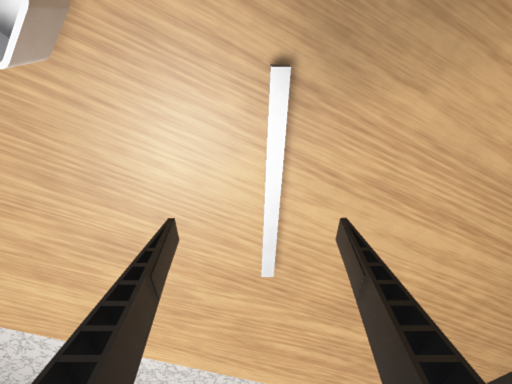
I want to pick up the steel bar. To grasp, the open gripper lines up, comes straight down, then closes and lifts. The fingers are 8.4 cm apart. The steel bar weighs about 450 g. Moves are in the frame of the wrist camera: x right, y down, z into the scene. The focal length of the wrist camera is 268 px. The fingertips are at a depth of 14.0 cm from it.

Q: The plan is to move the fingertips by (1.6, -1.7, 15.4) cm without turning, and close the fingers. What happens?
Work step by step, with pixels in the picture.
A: Open fingertips: (232, 193) and (309, 193)
Their height above the table: 0.5 cm
Way in: clear.
The fingers overlap it by 0.9 cm from their tips.
Width at the pads: 1.6 cm
Once gripped, the pads press on it head-on.
Weight: about 450 g
Center of mass: (272, 194), 0.1 cm horizontally from the middle of where it's gripped
The pads can hold that.
Answer: It's held firmly, and lifts cleanly.
